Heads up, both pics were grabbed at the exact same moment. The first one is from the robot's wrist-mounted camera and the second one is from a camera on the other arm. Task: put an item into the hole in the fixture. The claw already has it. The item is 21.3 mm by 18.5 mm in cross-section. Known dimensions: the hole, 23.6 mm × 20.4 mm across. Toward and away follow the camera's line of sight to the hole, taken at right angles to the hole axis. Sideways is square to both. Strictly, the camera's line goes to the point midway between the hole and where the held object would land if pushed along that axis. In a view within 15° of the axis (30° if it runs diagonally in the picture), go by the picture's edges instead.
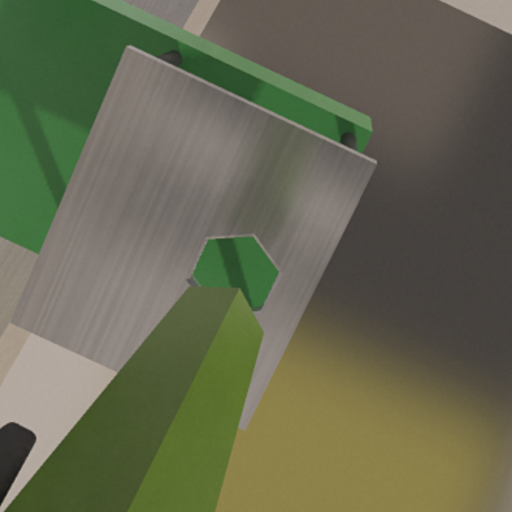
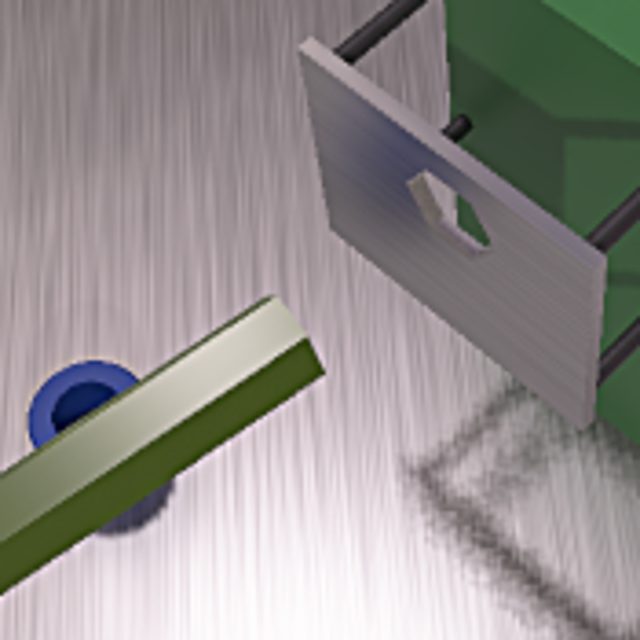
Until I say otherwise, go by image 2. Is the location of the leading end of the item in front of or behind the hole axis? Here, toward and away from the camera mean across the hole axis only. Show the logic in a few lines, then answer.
Image 2: tip at [296, 334], hole at [450, 216]
Image 1: tip at [213, 331], hole at [234, 276]
Let g be the gap along the axis, d the offset away from image 2's camera, and s the offset downward in image 2
s ≈ -3.4 mm
In image 2 it looks 38.8 mm out along the axis: 0.92 g + 0.38 d = 38.8
In image 1 it looks 0.0 mm across the axis (right is positive): -0.86 d - 0.5 s = 0.0
Solving: g = 41.4 mm, d = 2.0 mm
Answer: Behind
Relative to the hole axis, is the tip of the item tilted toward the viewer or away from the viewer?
Toward
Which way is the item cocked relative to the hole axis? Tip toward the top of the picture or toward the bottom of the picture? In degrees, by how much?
Down, 8 deg
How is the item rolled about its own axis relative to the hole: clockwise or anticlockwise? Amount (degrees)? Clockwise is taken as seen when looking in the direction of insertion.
Clockwise, 6 deg
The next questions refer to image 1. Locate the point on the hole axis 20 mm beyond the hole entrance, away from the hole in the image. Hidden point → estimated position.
[222, 307]
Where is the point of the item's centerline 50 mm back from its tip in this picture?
[169, 414]
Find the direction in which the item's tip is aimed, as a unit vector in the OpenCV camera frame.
[0.02, 0.01, 1.00]
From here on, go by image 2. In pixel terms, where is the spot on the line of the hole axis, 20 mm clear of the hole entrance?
[383, 277]
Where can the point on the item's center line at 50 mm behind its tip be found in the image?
[86, 475]
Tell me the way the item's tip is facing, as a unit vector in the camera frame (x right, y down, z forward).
[0.81, -0.55, 0.22]
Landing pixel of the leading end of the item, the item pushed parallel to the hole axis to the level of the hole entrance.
[436, 207]
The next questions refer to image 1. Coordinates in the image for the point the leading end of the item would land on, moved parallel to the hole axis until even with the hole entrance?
[239, 263]
